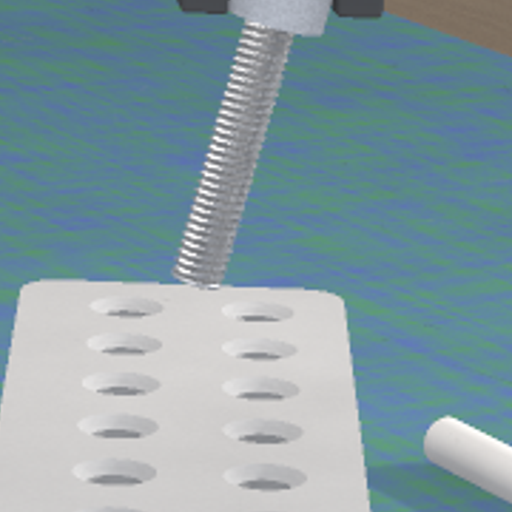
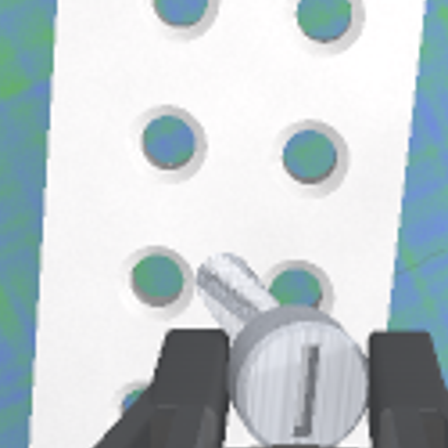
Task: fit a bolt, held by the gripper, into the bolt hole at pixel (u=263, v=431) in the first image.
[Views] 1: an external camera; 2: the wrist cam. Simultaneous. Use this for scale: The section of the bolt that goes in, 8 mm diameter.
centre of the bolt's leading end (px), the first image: (196, 281)
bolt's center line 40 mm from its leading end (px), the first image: (270, 26)
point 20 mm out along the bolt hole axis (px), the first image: (269, 302)
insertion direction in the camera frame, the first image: [-0.07, 0.96, 0.28]
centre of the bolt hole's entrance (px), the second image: (295, 297)
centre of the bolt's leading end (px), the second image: (222, 279)
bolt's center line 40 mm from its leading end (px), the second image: (287, 366)
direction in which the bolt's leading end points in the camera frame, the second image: [-0.24, -0.22, 0.94]
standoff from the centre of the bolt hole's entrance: 20.7 mm
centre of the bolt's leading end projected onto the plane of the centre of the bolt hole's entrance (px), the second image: (229, 244)
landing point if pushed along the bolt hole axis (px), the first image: (190, 413)

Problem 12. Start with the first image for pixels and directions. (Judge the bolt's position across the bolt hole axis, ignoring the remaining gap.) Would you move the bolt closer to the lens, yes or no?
Yes

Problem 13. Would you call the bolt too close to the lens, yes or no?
No

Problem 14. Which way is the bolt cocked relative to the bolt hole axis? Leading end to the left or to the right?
left
